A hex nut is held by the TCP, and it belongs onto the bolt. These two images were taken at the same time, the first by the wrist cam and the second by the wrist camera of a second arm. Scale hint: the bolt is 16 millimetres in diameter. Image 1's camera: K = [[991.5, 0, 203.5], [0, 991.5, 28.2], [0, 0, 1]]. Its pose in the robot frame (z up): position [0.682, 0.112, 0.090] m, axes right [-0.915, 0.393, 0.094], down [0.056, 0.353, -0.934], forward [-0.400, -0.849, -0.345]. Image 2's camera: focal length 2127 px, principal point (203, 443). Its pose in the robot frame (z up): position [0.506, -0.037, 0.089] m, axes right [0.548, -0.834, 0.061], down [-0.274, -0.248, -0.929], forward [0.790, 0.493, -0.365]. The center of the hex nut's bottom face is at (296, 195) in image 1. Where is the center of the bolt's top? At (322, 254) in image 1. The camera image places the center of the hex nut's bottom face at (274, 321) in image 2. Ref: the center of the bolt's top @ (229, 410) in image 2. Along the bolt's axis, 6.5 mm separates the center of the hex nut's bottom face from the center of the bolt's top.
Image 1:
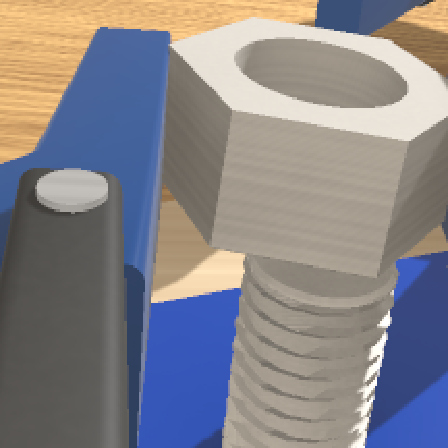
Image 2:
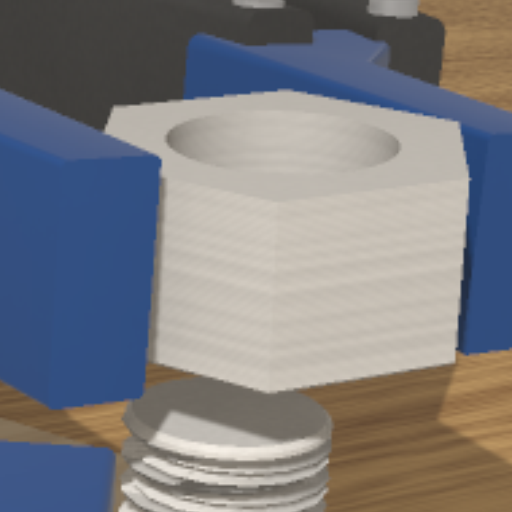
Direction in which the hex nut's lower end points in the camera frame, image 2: [-0.03, 0.92, 0.40]
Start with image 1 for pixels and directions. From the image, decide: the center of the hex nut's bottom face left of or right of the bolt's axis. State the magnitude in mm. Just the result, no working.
Left, 3.5 mm
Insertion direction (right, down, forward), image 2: [-0.06, 0.93, 0.36]
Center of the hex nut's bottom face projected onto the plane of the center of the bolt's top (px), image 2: (268, 404)
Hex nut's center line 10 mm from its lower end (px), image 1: (314, 104)
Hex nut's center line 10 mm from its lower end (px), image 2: (280, 190)
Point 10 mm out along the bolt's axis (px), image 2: (238, 281)
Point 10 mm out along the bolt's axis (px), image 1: (335, 168)
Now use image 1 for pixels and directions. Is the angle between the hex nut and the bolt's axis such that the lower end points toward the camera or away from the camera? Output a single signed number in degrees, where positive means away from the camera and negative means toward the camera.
-1
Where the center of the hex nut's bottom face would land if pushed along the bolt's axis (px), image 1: (288, 251)
